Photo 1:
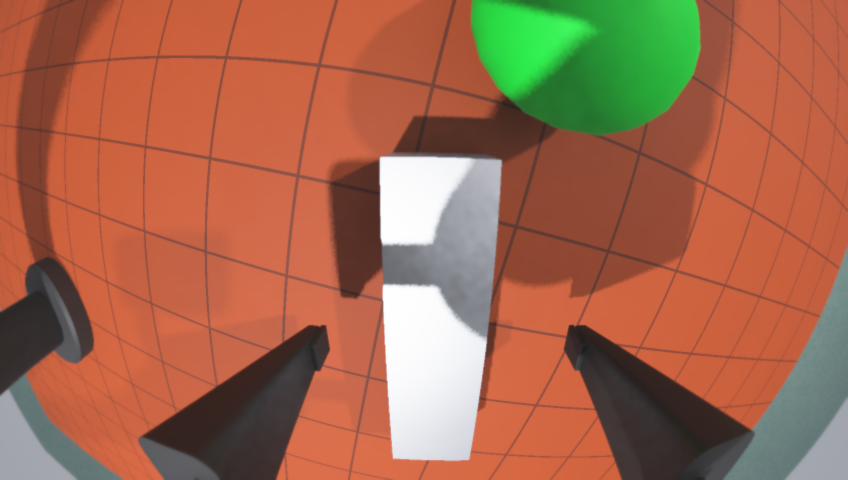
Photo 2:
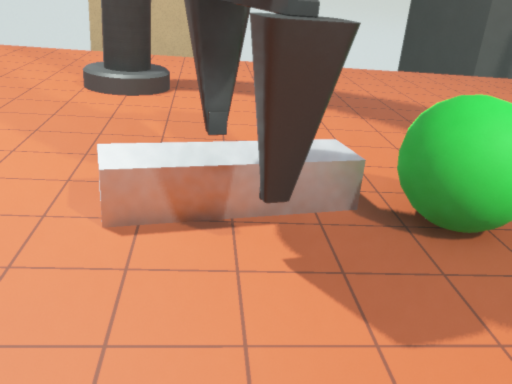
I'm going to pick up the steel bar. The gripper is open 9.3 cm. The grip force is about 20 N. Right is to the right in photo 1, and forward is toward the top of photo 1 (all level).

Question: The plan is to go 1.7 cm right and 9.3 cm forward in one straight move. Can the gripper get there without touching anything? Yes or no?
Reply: No
